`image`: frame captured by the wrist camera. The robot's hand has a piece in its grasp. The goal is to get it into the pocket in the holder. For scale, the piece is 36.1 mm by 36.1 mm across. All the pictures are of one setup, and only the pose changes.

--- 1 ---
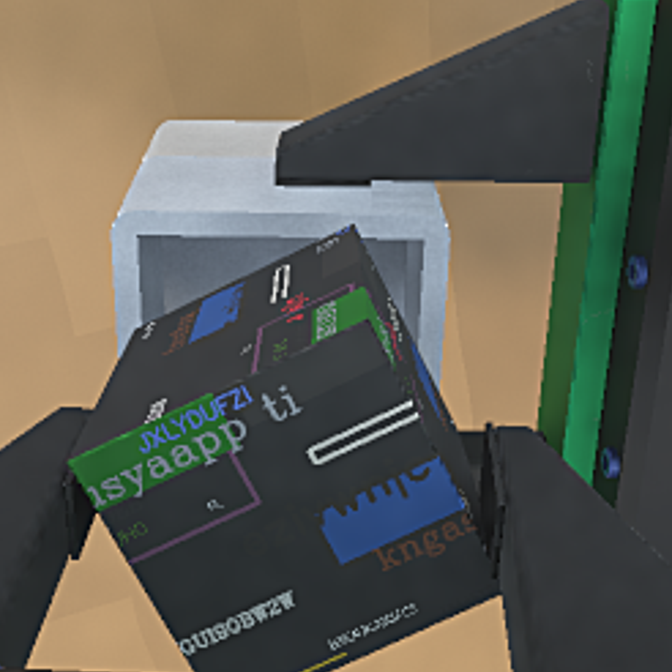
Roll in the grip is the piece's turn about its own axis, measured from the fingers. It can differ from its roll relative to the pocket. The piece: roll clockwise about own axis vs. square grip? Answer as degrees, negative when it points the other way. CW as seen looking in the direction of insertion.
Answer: -28

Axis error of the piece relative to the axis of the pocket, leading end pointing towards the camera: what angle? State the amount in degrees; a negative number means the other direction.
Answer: -9

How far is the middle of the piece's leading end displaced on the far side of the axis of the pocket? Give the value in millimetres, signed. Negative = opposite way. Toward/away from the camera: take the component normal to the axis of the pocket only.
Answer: -0.5

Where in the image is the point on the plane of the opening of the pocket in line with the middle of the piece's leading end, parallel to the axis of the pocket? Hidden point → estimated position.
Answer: [299, 360]

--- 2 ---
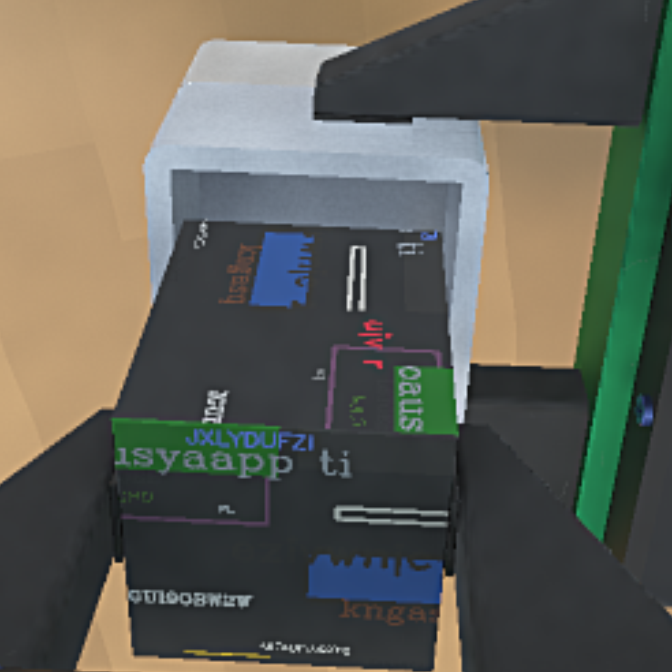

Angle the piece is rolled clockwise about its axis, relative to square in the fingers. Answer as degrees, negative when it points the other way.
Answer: 1

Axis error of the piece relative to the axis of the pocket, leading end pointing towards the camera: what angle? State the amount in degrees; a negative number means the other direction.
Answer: 0

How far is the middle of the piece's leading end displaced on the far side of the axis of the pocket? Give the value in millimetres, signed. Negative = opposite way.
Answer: 0.8

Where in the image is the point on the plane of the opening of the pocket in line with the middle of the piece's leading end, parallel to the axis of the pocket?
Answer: [313, 304]

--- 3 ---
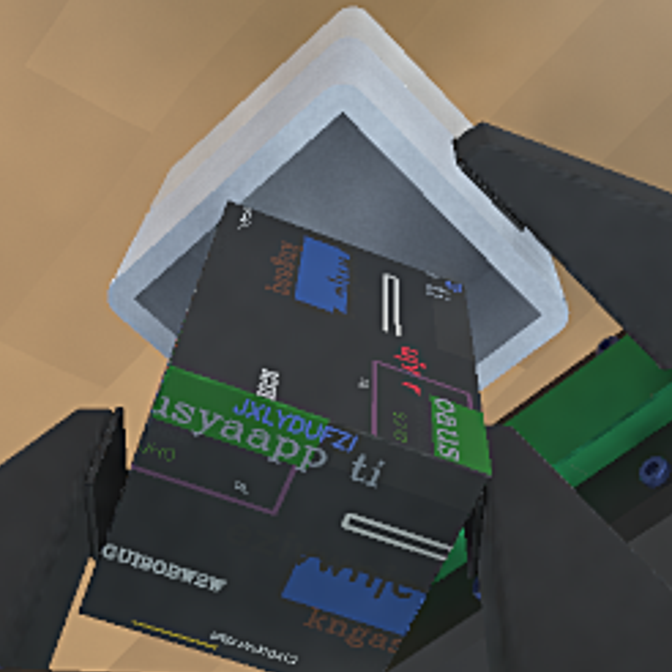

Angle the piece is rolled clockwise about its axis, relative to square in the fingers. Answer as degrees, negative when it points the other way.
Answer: 19

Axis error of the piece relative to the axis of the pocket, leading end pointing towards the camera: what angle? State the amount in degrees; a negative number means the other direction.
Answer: 0

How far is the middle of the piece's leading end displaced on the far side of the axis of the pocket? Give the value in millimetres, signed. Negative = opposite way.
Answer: 6.9

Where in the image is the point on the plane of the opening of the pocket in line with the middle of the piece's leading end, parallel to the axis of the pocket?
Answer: [304, 344]

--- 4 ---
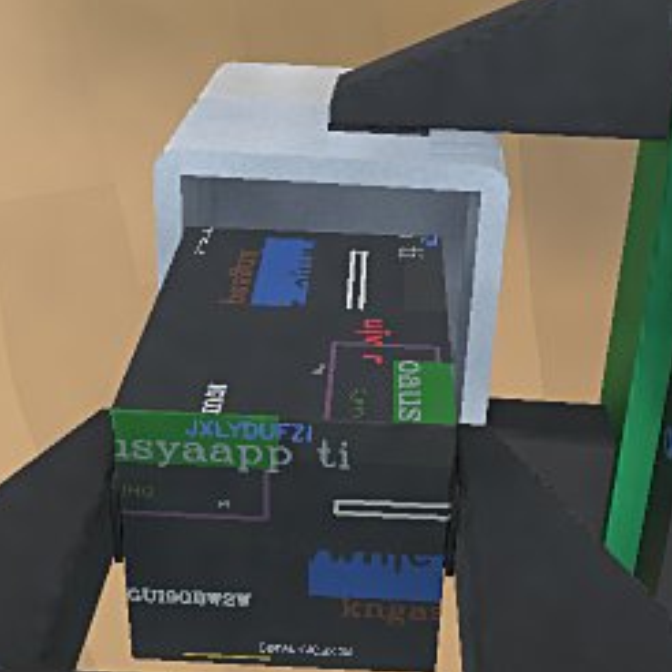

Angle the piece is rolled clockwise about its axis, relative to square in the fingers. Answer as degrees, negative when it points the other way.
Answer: 0

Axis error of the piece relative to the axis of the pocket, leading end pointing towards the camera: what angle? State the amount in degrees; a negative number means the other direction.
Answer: 2

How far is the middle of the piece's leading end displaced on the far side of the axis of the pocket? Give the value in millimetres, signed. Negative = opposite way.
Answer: 3.7

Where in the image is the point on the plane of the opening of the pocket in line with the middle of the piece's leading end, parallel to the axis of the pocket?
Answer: [312, 335]

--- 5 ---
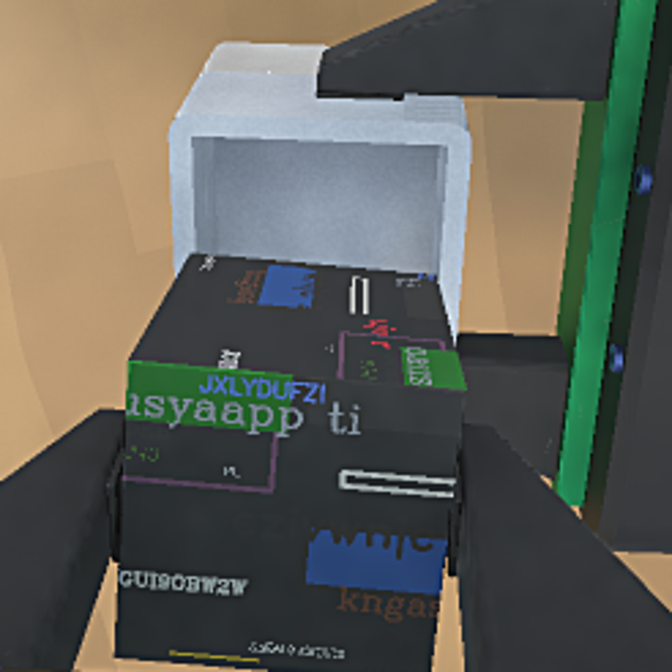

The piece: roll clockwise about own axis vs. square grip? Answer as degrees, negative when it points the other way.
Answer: 3

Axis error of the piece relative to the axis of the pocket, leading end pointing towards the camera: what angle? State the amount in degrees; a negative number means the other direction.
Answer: -11

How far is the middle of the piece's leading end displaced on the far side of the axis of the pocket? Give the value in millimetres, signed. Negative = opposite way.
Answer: 6.2

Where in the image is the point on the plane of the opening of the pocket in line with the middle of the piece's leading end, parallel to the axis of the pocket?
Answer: [315, 288]
